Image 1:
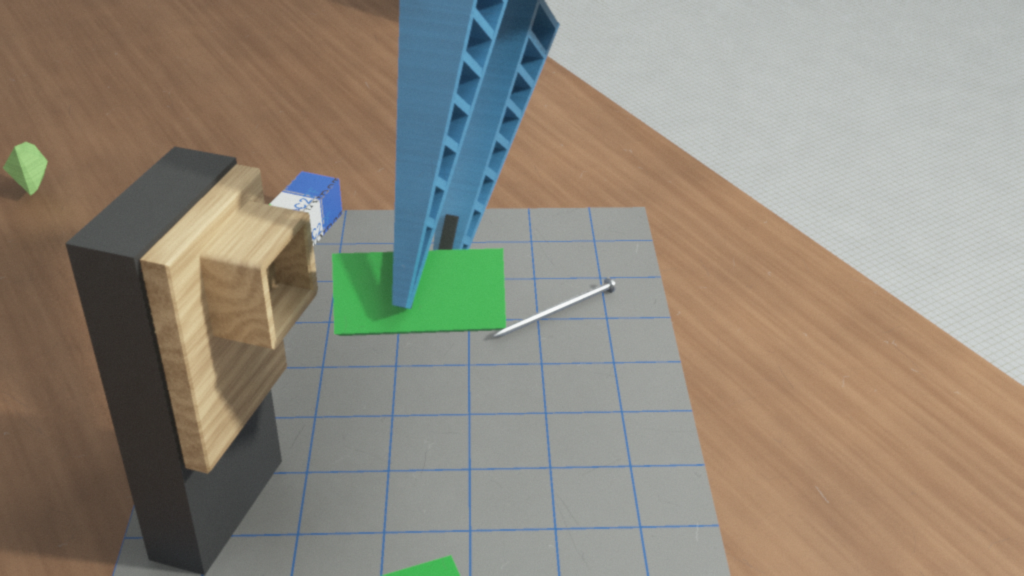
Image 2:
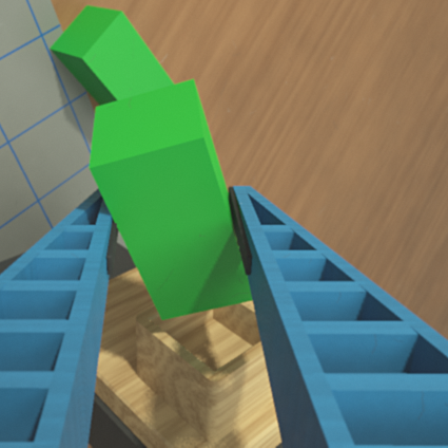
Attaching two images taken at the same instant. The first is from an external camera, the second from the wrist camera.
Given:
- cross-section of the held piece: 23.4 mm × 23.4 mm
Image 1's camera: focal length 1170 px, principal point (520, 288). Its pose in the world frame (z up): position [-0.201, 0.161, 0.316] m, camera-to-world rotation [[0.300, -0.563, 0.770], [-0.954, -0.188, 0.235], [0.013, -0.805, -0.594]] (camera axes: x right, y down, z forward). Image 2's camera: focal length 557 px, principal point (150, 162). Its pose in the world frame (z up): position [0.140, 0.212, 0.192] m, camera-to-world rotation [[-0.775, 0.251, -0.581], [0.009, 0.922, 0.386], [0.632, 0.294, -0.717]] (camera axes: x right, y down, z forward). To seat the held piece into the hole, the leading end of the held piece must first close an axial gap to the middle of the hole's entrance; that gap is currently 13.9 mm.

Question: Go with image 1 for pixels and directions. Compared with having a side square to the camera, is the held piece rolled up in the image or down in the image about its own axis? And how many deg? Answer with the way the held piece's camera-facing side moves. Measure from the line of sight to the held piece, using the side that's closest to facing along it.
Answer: Up, 4°
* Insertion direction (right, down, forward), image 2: [0.01, 0.92, 0.39]
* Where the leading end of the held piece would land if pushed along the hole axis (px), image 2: (201, 317)
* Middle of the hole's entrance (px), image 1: (291, 280)
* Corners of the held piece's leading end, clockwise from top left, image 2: (158, 252), (240, 232), (254, 300), (161, 320)
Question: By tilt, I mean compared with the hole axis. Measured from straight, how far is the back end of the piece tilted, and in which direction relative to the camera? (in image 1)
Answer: 17°, away from the camera
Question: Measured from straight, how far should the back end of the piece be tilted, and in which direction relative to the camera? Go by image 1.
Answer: 17°, toward the camera
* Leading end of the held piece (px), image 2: (203, 274)
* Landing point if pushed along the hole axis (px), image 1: (294, 287)
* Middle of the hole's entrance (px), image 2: (214, 322)
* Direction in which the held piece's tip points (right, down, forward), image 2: [0.30, 0.76, 0.57]
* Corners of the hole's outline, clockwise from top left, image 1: (305, 225), (312, 290), (276, 336), (267, 269)
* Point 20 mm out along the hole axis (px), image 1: (352, 292)
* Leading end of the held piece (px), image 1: (336, 296)
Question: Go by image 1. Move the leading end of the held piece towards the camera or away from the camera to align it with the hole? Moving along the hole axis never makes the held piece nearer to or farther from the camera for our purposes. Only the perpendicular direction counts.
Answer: Towards
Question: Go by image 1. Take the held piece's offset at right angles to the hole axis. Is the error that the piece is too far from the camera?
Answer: Yes
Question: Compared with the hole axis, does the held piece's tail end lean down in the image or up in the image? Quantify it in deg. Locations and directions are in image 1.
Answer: Up, 14°
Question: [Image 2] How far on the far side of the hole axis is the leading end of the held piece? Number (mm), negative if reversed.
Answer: 1
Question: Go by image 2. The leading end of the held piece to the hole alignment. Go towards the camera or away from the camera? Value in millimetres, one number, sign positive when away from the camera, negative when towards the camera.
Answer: -1
